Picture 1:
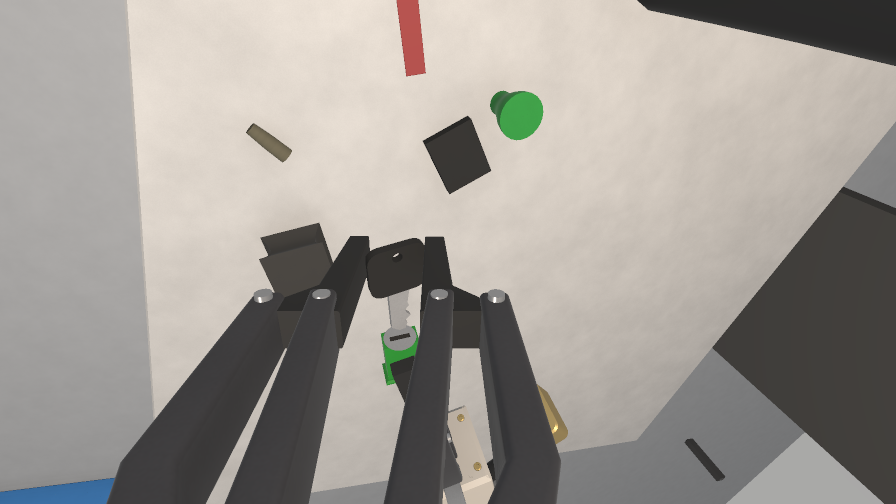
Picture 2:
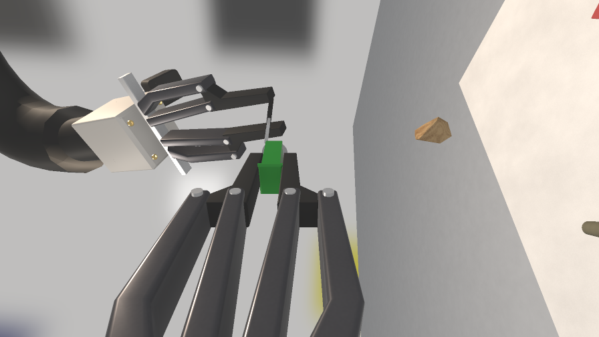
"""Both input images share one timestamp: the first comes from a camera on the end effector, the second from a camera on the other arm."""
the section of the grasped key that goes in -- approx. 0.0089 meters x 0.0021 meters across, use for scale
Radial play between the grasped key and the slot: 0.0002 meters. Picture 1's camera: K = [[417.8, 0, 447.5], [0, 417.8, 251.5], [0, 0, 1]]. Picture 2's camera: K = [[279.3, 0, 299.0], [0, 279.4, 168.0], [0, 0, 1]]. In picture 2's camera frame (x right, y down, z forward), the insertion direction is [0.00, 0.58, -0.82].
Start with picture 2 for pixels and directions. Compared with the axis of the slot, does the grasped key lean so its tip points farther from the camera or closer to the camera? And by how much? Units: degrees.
0°
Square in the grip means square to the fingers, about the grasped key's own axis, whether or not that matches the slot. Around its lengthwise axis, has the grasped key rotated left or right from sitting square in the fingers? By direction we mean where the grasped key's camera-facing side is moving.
Right
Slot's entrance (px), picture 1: (399, 337)
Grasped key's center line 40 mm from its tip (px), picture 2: (270, 112)
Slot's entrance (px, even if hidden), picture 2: (274, 152)
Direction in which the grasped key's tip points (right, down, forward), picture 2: [0.03, 0.59, -0.81]
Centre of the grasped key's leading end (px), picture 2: (266, 140)
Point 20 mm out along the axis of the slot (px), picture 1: (396, 307)
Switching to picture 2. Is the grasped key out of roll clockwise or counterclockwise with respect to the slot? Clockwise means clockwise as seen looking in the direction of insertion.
Counterclockwise
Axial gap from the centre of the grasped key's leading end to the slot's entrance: 14.2 mm
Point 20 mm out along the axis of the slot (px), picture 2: (277, 136)
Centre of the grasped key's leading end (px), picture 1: (401, 327)
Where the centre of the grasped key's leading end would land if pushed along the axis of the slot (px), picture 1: (403, 347)
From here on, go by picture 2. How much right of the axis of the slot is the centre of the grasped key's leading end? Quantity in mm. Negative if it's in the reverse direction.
-6.3
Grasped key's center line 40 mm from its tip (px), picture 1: (395, 256)
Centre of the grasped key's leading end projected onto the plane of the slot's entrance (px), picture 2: (263, 152)
